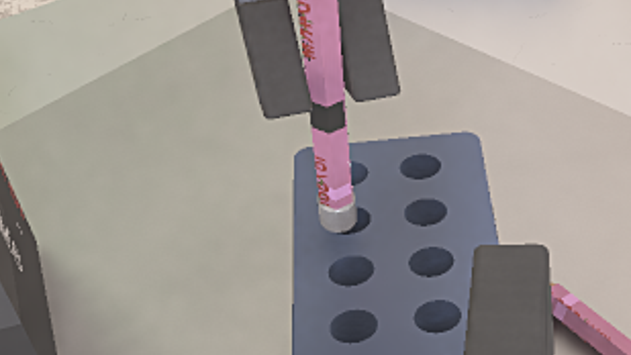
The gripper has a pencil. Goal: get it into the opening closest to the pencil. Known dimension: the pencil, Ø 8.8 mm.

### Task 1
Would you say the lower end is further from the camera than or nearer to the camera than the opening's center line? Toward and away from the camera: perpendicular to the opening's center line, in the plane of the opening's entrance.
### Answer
nearer
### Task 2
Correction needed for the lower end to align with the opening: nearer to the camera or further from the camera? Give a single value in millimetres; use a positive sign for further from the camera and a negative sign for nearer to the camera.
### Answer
+2.4
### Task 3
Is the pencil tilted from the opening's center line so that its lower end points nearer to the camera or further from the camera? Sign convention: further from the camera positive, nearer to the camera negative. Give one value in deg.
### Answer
+12
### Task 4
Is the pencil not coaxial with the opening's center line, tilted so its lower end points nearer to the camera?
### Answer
no
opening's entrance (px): (349, 220)
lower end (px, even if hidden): (338, 220)
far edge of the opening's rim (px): (346, 206)
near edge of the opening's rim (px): (351, 233)
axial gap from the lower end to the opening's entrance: 2.3 mm
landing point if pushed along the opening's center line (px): (339, 227)
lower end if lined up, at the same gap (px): (347, 213)
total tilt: 13°
